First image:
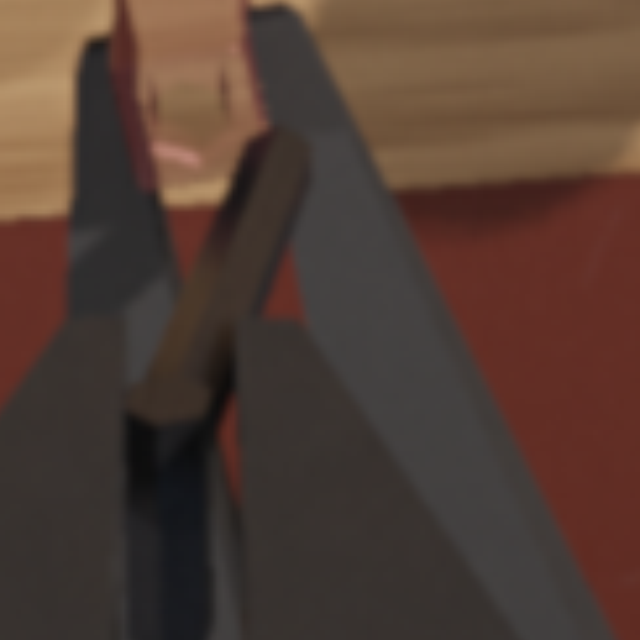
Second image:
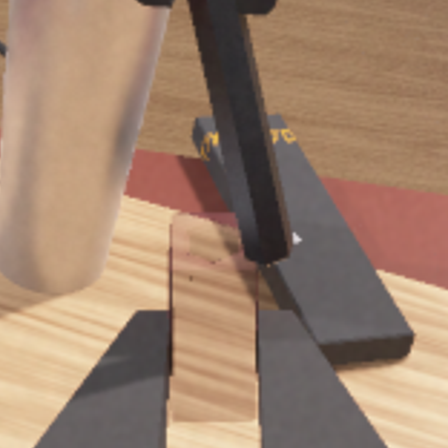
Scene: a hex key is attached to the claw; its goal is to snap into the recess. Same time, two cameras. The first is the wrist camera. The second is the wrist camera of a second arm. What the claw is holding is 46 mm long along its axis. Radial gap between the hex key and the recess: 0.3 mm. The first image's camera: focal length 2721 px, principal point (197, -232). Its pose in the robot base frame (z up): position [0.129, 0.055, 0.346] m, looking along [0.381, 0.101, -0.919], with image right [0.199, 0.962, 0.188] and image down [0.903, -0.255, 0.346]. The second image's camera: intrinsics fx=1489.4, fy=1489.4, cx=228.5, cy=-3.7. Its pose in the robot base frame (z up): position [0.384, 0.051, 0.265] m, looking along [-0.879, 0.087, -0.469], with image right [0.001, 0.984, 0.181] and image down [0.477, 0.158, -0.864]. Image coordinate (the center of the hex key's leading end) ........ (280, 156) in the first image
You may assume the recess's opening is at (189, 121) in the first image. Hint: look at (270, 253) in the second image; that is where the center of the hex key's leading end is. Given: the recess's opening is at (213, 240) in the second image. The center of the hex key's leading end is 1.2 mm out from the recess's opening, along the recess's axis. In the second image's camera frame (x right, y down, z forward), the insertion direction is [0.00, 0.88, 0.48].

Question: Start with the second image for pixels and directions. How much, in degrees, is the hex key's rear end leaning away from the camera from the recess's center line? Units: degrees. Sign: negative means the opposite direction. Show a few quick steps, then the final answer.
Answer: If it were straight, the hex key would be seen about 52° from end-on
It's seen about 59° from end-on
Its rear end leans 59 - 52 = 7° away from the camera, so its tip points toward the camera
Answer: 7
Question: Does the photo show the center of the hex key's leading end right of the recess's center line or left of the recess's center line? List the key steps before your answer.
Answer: Tip at (270, 253), recess at (213, 240)
Gap along the axis ≈ 1.2 mm
Pushed straight in, it lands at (270, 261)
Its miss has a component of 56.5 px right
Scale that way ≈ 8.29 px/mm
Offset = 56.5 / 8.29 = 6.8 mm
Answer: Right
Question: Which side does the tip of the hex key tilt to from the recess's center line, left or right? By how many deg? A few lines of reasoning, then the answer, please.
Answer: Tip at (270, 253)
30 mm back along its center line: (220, 25)
If it were straight, that would be at (273, 35)
The difference has a component of 53.0 px left
At about 9.04 px/mm, that's 53.0 / 9.04 = 5.9 mm
Its rear end leans asin(5.9 / 30) = 11° that way, so its tip points right
Answer: Right, 11°
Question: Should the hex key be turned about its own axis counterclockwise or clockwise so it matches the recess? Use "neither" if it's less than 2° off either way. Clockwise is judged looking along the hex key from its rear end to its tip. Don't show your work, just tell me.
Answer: Counterclockwise
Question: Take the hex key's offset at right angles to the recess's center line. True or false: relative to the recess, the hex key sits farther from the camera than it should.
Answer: False
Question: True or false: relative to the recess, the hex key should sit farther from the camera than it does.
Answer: True
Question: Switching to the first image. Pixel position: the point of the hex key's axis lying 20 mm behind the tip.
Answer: (233, 274)
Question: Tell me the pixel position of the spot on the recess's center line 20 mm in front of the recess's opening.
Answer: (191, 258)
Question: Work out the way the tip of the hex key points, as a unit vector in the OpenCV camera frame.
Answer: [0.20, -0.31, 0.93]
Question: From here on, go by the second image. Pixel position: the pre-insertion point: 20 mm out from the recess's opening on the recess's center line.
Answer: (212, 102)
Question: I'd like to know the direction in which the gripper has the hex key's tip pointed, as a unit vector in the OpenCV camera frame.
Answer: [0.19, 0.91, 0.36]
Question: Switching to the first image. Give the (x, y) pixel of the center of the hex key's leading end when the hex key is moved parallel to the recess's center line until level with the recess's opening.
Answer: (280, 148)
